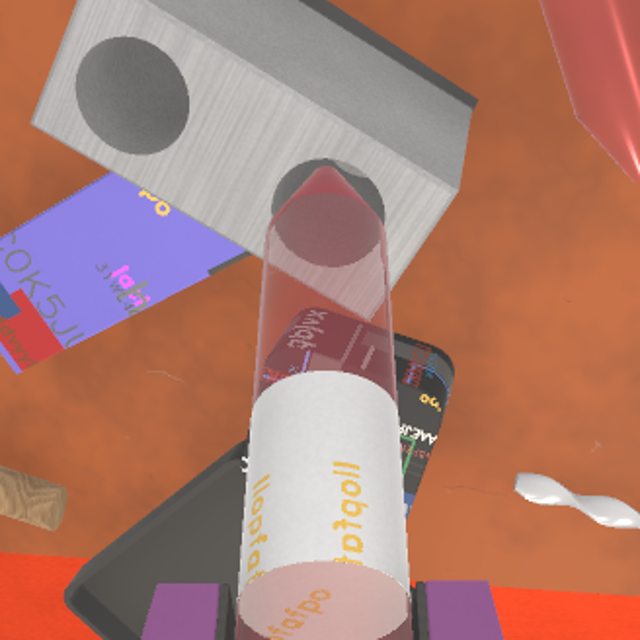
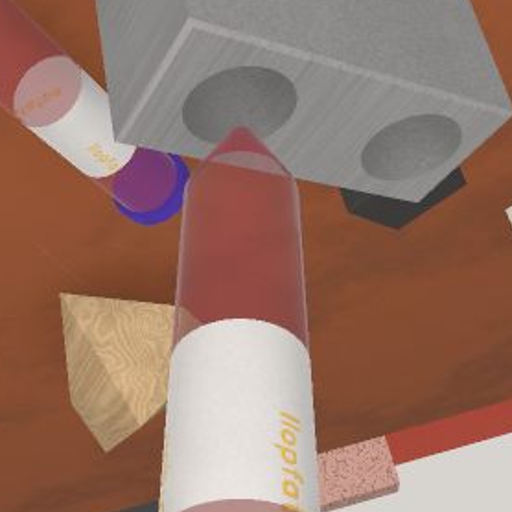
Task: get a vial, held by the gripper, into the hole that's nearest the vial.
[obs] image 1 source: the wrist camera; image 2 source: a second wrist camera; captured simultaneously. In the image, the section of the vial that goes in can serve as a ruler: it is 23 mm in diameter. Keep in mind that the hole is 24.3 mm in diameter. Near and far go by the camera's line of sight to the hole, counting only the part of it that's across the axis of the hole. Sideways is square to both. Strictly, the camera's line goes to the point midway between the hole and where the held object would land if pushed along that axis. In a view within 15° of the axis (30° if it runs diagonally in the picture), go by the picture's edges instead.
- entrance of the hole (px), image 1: [327, 214]
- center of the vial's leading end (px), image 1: [326, 177]
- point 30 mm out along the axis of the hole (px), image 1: [298, 274]
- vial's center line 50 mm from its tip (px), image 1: [325, 354]
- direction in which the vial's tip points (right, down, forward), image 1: [-0.01, -0.71, 0.70]
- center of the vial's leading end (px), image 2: [241, 137]
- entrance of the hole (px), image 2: [240, 107]
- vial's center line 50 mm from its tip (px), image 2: [240, 303]
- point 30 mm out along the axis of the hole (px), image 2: [266, 227]
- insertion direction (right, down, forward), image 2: [-0.18, -0.86, 0.47]
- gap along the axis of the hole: 1 mm
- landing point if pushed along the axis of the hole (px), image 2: [240, 133]
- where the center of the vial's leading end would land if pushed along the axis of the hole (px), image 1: [327, 175]

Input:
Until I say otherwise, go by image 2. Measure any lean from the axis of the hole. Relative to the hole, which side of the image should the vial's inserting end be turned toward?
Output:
Left

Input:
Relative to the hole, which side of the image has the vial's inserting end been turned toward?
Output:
Right

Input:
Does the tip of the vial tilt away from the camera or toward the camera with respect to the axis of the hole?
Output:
away

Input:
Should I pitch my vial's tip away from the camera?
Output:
No.

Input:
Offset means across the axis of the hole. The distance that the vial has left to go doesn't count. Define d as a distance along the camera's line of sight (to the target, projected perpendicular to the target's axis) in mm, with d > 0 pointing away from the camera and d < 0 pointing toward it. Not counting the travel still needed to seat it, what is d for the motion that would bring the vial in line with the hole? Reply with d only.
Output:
-8

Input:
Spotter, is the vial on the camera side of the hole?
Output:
No

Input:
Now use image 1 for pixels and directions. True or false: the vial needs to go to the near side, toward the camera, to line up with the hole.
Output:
False

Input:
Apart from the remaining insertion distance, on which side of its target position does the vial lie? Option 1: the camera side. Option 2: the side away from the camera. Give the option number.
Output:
1
